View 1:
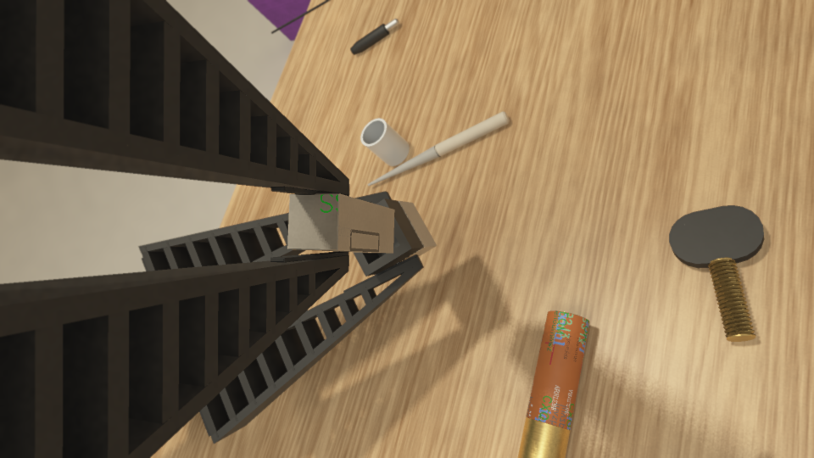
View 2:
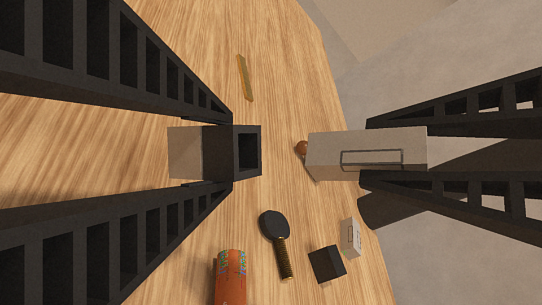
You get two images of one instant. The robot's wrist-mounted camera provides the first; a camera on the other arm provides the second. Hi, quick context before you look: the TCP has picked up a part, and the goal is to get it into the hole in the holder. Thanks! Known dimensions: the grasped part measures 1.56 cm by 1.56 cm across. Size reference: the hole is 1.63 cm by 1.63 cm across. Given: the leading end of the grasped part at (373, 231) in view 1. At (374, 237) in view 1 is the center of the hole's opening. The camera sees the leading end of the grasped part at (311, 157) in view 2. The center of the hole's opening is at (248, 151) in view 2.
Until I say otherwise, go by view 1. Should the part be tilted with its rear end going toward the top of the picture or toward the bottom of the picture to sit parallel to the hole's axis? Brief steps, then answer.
Leading end at (373, 231)
30 mm back along its center line: (337, 225)
If it were straight, that would be at (334, 231)
The difference has a component of 6.0 px toward the top of the picture
At about 3.26 px/mm, that's 6.0 / 3.26 = 1.8 mm
Its rear end leans asin(1.8 / 30) = 3° that way, so its leading end points toward the bottom of the picture
So: Down

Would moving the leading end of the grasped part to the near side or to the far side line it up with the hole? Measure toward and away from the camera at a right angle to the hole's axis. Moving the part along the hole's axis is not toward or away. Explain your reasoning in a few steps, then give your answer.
View 1: leading end at (373, 231), hole at (374, 237)
View 2: leading end at (311, 157), hole at (248, 151)
Let g be the gap along the axis, d the offset away from view 1's camera, and s the offset downward in view 1
s ≈ -2.6 mm
In view 1 it looks 0.2 mm out along the axis: 0.4 g + 0.92 d + 0.01 s = 0.2
In view 2 it looks 27.4 mm out along the axis: 0.86 g - 0.47 d - 0.22 s = 27.4
Solving: g = 25.3 mm, d = -10.8 mm
So: Far side

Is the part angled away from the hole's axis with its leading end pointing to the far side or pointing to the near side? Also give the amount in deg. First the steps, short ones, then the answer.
If it were straight, the part would be seen about 24° from end-on
It's seen about 22° from end-on
Its rear end leans 24 - 22 = 2° to the near side, so its leading end points to the far side
So: 2° to the far side

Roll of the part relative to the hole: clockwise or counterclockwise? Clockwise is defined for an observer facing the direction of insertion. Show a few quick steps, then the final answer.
Across its leading end, its midline runs from (373, 252) to (374, 209)
Matched to the hole, that would run from (383, 249) to (364, 212)
So it's rolled about 31° clockwise
So: Clockwise

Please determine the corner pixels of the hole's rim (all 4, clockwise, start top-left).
(350, 230), (381, 210), (399, 245), (368, 264)

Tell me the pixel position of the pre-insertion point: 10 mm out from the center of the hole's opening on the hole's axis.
(364, 238)

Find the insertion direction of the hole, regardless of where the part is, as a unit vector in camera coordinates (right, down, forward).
[0.34, 0.00, 0.94]

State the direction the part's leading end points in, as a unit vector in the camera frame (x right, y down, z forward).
[0.31, 0.06, 0.95]

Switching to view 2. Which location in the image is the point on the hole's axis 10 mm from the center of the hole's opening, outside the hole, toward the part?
(268, 151)

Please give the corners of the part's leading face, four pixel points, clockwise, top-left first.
(308, 132), (318, 149), (314, 180), (304, 165)

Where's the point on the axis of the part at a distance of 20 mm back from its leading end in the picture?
(358, 155)

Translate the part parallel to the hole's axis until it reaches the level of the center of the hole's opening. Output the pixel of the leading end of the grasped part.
(260, 156)

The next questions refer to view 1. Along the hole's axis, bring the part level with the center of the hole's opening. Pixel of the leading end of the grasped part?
(398, 230)
